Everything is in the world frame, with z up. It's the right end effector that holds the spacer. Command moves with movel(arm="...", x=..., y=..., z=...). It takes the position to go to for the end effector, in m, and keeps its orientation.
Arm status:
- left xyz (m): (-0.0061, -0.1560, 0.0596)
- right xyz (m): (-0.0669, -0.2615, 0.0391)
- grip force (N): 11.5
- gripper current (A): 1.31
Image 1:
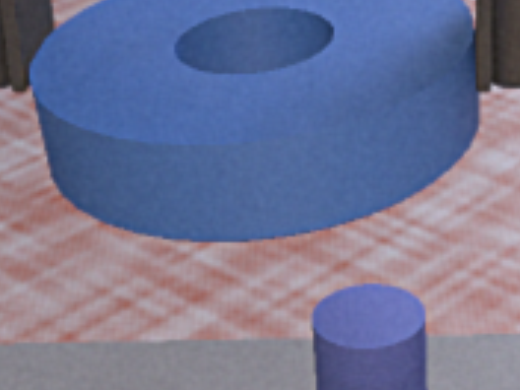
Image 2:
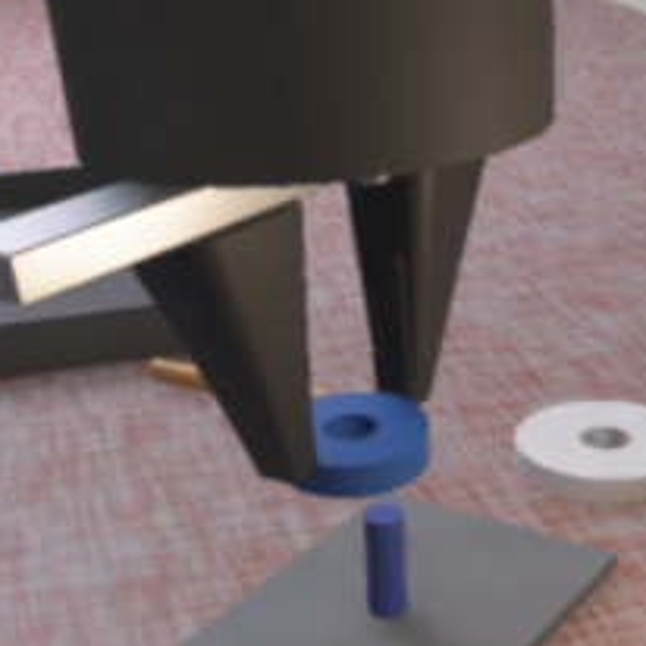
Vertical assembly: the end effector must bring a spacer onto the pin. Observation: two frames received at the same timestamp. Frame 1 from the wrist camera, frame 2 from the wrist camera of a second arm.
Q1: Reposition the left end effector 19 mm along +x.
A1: movel(arm="left", x=0.0129, y=-0.1560, z=0.0596)
